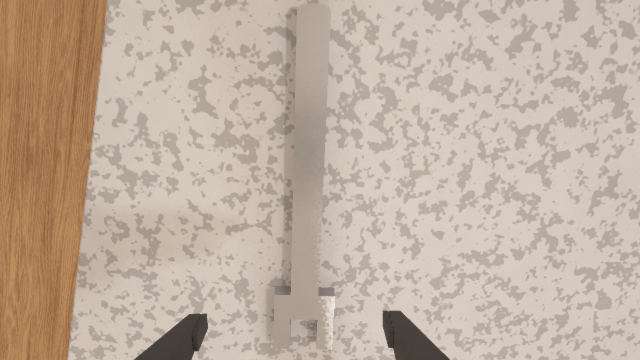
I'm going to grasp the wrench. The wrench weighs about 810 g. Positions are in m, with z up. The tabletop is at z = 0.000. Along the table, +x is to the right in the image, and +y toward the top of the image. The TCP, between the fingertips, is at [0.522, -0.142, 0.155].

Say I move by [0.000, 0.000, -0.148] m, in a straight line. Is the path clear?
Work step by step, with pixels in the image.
Path of the gripper's tip: [295, 318] to [304, 204]
Height above the table: 0.155 m to 0.007 m
Nothing is in the way.
Answer: Yes

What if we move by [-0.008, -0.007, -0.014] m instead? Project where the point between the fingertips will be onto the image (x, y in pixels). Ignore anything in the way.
[280, 314]

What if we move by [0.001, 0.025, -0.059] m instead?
[301, 216]

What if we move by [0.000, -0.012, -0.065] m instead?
[300, 268]

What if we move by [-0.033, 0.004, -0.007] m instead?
[221, 302]

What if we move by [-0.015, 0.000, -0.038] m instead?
[270, 274]

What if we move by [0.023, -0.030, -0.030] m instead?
[343, 332]

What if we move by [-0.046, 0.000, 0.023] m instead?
[170, 357]

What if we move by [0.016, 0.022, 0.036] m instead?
[335, 326]
